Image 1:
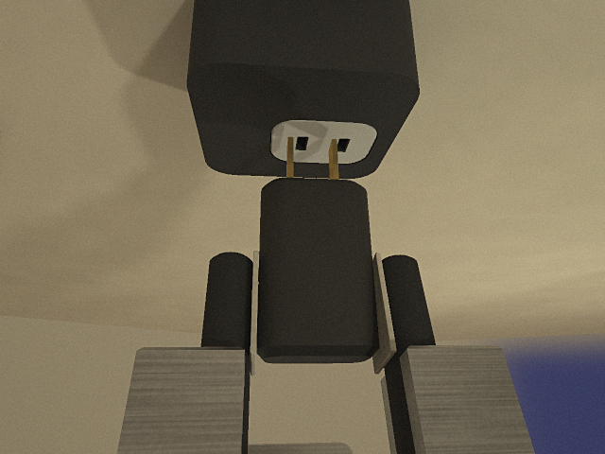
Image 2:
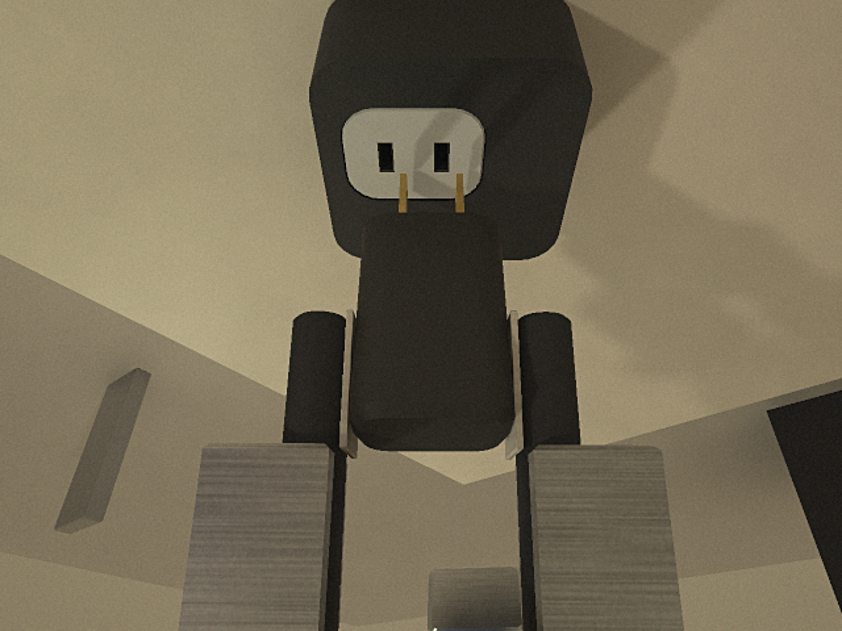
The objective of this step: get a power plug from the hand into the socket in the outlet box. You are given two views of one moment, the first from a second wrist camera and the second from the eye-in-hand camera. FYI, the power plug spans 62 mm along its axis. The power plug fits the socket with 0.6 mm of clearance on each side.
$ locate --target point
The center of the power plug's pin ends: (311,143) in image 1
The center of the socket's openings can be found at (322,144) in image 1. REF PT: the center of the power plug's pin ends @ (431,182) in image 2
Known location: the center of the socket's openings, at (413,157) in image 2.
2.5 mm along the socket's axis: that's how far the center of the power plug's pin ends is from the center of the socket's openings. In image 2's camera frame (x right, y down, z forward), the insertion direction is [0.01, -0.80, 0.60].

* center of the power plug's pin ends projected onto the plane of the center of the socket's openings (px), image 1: (311,135)
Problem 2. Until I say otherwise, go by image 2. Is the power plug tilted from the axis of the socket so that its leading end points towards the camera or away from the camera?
towards
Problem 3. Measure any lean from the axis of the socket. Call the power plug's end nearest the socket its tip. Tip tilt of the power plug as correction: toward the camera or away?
As correction, the tip should be tilted 5° away from the camera.
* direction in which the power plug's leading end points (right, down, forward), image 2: [0.00, -0.85, 0.53]
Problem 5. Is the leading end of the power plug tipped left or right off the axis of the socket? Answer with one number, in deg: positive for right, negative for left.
0
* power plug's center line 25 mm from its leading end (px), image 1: (313,220)
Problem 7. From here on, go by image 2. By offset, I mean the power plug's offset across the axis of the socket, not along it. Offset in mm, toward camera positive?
-4.8 mm
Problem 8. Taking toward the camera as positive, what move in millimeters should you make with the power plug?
4.8 mm
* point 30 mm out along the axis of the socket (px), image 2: (410,255)
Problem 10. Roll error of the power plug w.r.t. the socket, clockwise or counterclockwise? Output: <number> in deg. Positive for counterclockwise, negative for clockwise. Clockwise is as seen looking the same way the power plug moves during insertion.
0
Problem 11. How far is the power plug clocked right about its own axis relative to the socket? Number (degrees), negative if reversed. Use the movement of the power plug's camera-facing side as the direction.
0
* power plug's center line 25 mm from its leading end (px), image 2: (431,268)
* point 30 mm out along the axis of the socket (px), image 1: (324,237)
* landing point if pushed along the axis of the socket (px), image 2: (431,174)
